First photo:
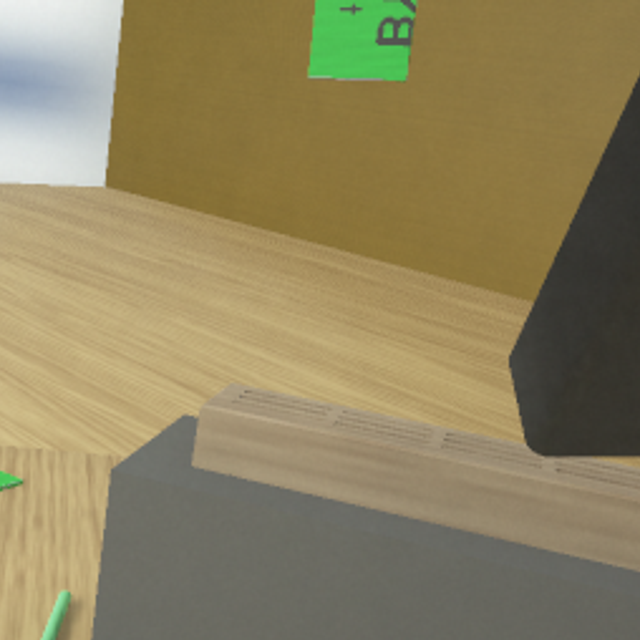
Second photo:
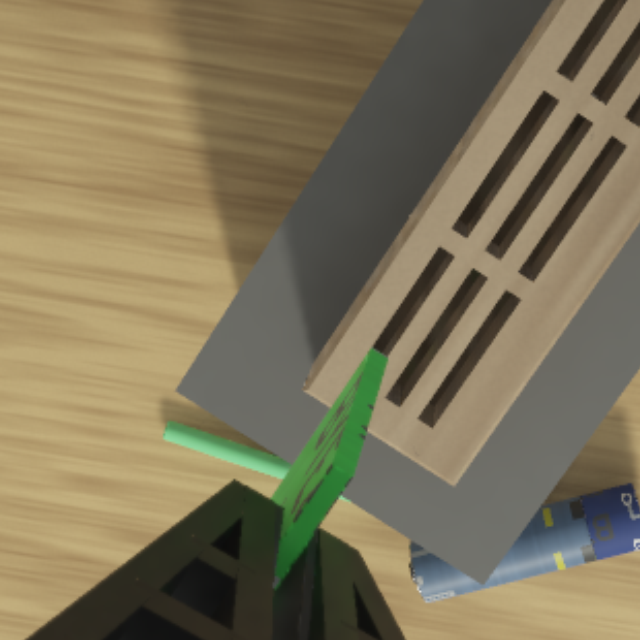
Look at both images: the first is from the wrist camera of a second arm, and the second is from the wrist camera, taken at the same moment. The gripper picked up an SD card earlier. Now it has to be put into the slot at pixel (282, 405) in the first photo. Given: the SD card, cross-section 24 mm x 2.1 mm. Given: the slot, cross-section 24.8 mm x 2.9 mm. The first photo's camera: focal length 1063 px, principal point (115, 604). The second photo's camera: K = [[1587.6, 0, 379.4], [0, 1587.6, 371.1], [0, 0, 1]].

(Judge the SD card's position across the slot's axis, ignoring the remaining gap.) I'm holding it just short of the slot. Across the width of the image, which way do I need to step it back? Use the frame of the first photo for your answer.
To the left.
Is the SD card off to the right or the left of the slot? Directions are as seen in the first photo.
It's off to the right.
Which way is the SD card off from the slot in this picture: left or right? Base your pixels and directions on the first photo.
right
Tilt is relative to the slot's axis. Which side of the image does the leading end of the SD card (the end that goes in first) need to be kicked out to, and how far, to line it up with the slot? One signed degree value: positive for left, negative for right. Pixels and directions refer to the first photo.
4.9°
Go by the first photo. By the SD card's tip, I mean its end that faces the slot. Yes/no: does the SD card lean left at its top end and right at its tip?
yes
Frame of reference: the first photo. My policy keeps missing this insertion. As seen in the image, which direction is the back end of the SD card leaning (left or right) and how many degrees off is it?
Left, 4.9 degrees
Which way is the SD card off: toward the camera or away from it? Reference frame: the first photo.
Away from the camera, 12 mm.
